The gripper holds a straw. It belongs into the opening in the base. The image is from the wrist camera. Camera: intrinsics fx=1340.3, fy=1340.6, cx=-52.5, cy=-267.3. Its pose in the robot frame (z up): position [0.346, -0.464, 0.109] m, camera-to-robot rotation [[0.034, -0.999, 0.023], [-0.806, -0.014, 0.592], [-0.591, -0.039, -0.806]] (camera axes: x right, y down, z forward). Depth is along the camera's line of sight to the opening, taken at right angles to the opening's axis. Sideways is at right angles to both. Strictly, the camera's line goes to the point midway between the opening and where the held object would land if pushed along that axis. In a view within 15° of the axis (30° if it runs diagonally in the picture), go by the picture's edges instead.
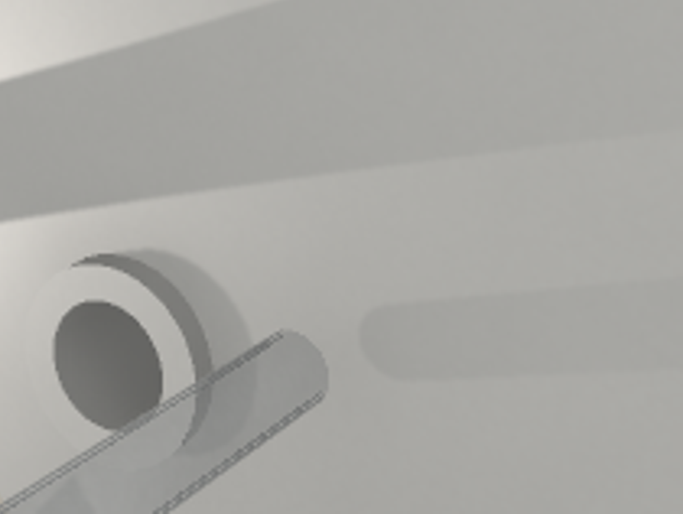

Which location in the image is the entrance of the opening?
[106, 365]
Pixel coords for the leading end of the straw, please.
[295, 368]
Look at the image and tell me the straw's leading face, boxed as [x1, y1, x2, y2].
[262, 330, 328, 407]
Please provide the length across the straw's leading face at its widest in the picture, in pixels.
83 px
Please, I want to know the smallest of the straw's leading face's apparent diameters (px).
59 px
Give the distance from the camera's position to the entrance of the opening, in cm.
13.6 cm
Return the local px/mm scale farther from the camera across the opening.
9.0
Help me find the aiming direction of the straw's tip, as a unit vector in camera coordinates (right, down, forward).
[0.68, 0.02, 0.73]
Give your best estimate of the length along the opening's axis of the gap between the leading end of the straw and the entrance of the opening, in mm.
1.9 mm
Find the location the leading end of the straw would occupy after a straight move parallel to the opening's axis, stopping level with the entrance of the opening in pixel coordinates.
[304, 360]
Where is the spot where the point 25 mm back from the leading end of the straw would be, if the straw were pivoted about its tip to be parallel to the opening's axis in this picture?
[152, 496]
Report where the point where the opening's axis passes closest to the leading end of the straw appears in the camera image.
[95, 373]
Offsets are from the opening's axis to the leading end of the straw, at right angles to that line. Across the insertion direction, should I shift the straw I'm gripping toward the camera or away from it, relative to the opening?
I should shift it away from the camera.
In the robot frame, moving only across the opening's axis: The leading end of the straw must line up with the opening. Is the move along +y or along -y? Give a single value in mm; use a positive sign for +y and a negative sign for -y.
18.5
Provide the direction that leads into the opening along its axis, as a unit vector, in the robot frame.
[0.00, 0.00, -1.00]
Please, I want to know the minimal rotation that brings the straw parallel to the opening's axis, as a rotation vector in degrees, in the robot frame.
[6, 1, 0]
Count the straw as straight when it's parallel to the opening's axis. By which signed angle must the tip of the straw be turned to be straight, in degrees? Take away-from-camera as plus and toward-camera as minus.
+5.4°
